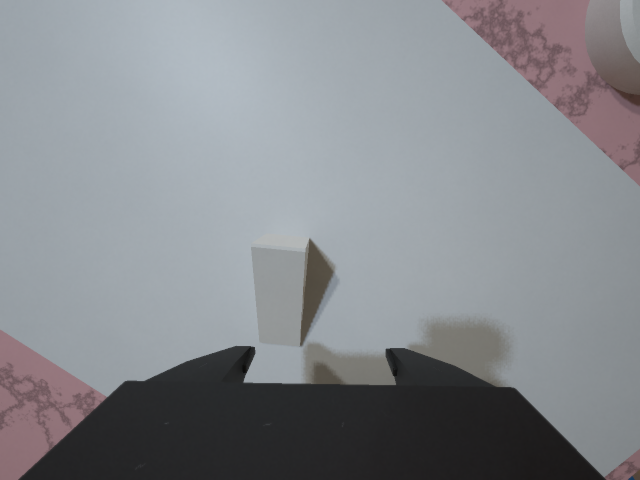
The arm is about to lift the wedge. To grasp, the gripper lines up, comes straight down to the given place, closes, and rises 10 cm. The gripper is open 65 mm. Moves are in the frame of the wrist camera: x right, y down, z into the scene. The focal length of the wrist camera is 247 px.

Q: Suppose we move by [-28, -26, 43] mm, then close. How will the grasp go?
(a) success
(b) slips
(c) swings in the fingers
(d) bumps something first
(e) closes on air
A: a

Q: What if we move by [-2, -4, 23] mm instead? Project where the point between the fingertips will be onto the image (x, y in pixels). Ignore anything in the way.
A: [316, 327]
